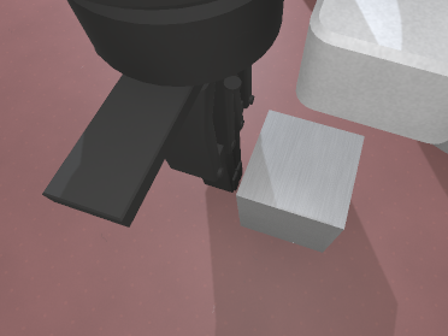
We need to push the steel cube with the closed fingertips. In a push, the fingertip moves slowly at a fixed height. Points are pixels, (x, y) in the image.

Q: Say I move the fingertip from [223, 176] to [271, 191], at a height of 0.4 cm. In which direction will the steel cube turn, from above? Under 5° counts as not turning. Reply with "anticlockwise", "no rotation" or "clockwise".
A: no rotation
